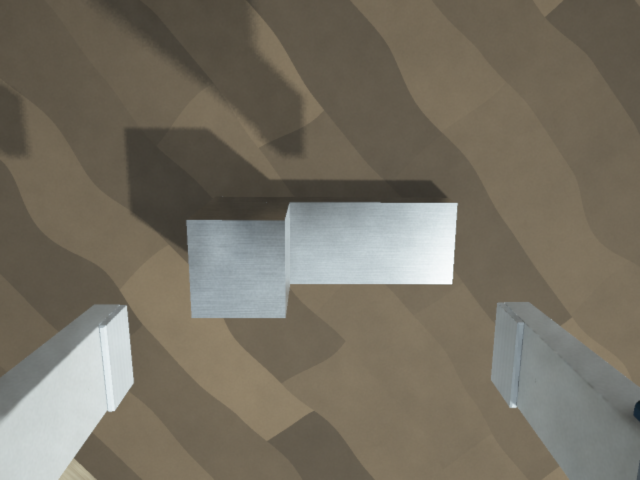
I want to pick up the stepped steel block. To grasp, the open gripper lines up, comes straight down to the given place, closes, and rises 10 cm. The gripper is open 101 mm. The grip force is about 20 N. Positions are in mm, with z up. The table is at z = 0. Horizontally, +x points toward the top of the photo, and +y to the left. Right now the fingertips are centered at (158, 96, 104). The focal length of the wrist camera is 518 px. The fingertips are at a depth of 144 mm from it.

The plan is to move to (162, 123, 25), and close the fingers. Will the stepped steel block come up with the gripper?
Yes
